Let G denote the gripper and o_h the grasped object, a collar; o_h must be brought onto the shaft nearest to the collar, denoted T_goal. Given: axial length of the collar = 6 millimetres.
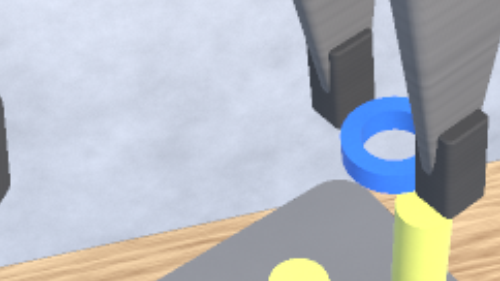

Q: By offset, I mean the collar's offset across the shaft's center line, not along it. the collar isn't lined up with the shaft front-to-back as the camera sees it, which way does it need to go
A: forward, toward the camera
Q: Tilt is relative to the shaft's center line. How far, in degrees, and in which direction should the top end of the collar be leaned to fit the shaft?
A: 3° to the right
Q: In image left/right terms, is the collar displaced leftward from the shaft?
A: Yes
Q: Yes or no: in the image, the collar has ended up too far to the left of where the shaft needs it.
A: Yes
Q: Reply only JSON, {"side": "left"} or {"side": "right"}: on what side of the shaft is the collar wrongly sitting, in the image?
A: {"side": "left"}
